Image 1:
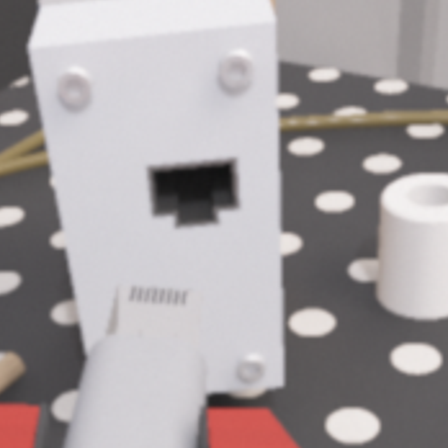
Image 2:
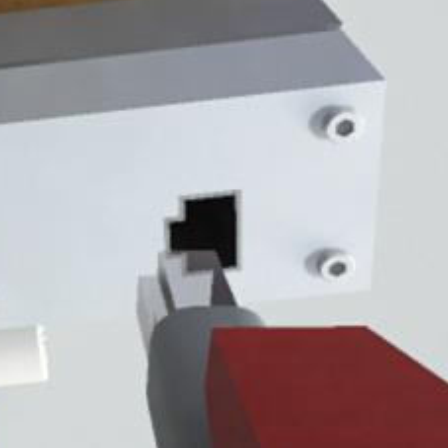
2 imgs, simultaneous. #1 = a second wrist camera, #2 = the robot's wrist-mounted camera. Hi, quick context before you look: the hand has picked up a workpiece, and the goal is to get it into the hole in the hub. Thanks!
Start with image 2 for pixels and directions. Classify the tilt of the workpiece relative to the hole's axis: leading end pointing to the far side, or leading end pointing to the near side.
Far side
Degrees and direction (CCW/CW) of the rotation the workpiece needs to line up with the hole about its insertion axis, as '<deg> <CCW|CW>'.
7.0 CCW
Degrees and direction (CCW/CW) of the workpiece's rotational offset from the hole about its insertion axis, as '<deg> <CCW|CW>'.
7.0 CW
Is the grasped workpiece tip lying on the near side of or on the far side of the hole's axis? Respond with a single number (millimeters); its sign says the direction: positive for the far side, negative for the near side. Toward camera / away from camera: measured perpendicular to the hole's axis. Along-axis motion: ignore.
-7.4
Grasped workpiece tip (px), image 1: (159, 307)
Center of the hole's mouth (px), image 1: (193, 188)
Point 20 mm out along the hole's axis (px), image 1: (198, 255)
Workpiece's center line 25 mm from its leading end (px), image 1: (138, 424)
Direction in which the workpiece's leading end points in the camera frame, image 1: [0.11, -0.65, 0.75]
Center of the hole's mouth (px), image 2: (210, 234)
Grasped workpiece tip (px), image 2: (182, 292)
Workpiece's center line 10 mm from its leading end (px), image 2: (197, 338)
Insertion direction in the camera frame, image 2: [-0.02, -0.49, 0.87]
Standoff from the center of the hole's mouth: 20.6 mm
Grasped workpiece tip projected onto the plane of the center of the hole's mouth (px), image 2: (157, 203)
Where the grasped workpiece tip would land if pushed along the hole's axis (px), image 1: (159, 234)
